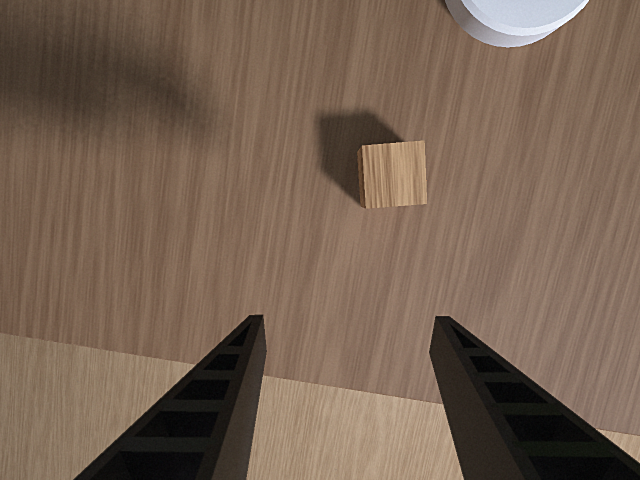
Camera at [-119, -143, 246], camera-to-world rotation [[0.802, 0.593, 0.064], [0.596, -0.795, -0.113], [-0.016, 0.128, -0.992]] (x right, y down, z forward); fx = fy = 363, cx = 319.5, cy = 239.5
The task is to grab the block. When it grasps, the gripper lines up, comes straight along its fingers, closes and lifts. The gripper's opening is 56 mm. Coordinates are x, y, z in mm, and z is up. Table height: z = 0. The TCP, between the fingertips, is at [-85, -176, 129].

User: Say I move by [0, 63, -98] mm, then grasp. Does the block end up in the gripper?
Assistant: Yes

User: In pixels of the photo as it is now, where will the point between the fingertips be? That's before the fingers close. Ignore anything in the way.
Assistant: [402, 185]

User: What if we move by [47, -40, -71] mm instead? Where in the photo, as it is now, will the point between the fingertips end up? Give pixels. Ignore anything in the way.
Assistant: [364, 389]

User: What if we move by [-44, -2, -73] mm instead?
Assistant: [271, 236]

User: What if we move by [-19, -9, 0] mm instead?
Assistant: [288, 321]

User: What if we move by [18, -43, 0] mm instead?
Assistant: [315, 458]

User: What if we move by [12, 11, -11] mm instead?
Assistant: [389, 317]

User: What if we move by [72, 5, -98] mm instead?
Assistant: [436, 334]

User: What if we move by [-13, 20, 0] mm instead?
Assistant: [354, 264]
